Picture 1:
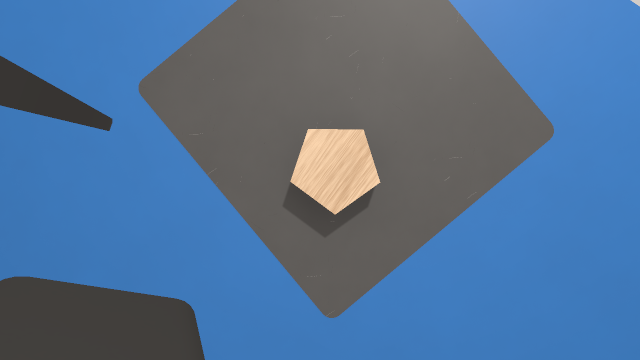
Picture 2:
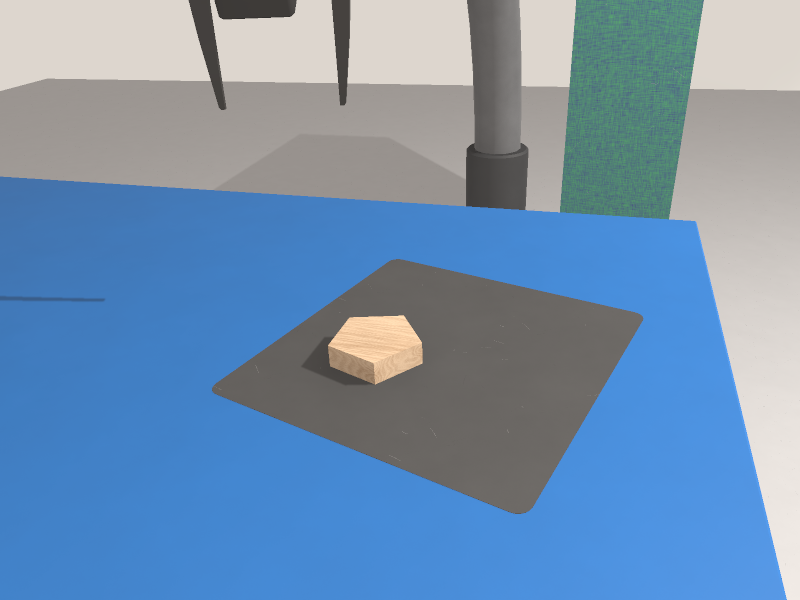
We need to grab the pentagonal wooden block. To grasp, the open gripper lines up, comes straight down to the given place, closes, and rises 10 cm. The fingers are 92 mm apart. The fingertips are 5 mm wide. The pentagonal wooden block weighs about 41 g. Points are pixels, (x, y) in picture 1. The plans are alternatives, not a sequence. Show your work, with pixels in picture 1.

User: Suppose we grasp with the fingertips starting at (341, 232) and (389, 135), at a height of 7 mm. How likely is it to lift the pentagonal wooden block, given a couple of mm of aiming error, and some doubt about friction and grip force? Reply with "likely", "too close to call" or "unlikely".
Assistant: Way in: clear.
The fingers overlap it by 13 mm from their tips.
They meet a corner or a slope.
That's too steep for friction to hold.
Answer: unlikely

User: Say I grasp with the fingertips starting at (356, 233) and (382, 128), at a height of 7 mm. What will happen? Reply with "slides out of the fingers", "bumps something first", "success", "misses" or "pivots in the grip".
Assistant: Way in: clear.
The fingers overlap it by 12 mm from their tips.
They meet a corner or a slope.
That's too steep for friction to hold.
Answer: slides out of the fingers

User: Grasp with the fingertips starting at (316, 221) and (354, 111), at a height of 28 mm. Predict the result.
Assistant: Way in: clear.
Between the pads: nothing. They close 9 mm short of it.
Answer: The fingers miss it, and close on air.

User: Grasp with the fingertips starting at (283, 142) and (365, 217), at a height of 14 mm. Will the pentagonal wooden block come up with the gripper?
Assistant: Way in: clear.
The fingers overlap it by 6 mm from their tips.
Width at the pads: 58 mm
Once gripped, the pads press on it about 20° from head-on.
Weight: about 41 g
Center of mass: (334, 167), 14 mm horizontally from the middle of where it's gripped
The pads can hold that.
Answer: Yes.

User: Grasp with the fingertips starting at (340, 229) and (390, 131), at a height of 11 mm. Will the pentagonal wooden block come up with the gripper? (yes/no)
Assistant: Way in: clear.
The fingers overlap it by 8 mm from their tips.
They meet a corner or a slope.
That's too steep for friction to hold.
Answer: no
